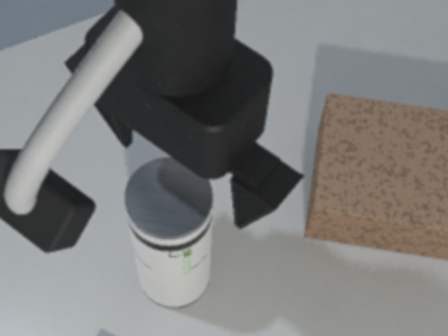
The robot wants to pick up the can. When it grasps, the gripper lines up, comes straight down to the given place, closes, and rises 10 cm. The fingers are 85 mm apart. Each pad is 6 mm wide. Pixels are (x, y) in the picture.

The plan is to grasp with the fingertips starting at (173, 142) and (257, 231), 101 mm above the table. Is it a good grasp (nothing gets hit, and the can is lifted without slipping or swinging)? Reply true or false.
false
